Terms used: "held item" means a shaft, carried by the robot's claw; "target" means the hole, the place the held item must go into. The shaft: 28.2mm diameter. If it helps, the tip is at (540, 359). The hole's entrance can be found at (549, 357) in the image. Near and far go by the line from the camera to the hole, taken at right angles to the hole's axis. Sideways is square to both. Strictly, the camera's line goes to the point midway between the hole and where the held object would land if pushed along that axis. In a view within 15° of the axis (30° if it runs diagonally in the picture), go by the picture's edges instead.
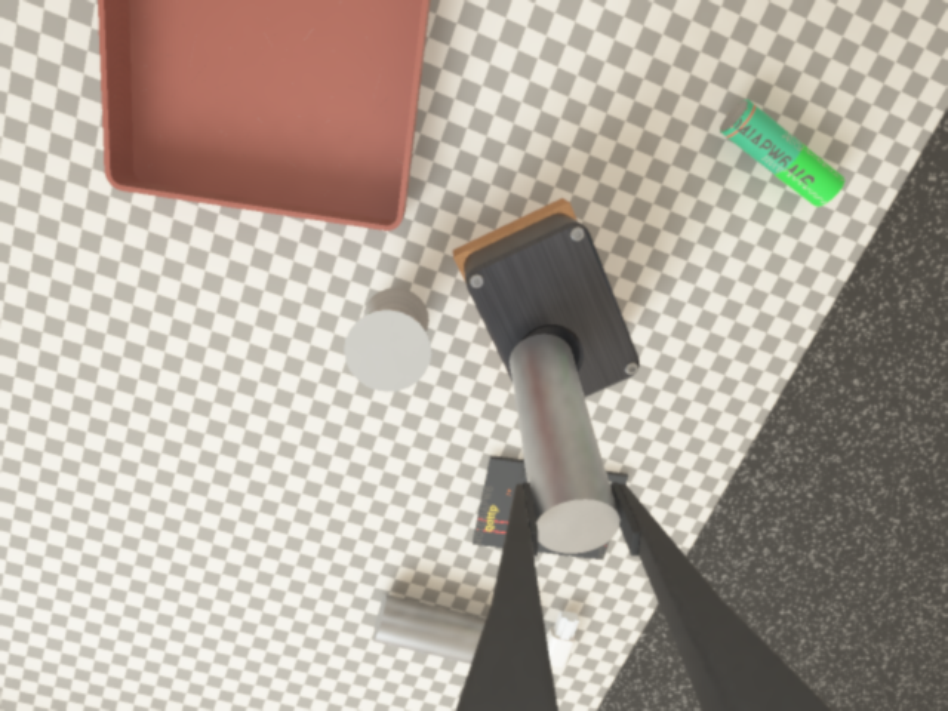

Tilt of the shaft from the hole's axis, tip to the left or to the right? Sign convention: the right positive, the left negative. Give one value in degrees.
7
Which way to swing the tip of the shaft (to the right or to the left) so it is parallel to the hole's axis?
Left
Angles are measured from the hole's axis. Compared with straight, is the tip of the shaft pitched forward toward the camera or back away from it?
The tip is pitched forward toward the camera.
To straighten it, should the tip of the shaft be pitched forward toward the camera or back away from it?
The tip should be pitched back away from the camera.
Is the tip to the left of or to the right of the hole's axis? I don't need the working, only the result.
Left
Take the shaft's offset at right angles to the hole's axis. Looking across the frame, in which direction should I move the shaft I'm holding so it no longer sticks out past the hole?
To the right.
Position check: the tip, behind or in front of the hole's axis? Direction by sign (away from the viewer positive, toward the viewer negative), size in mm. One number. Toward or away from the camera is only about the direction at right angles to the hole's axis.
-3.2
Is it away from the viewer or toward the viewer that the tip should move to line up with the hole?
Away
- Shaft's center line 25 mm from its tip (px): (548, 396)
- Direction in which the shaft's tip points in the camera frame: [-0.04, -0.60, 0.80]
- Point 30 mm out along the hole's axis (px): (561, 381)
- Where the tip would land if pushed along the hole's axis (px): (538, 355)
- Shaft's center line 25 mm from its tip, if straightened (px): (550, 380)
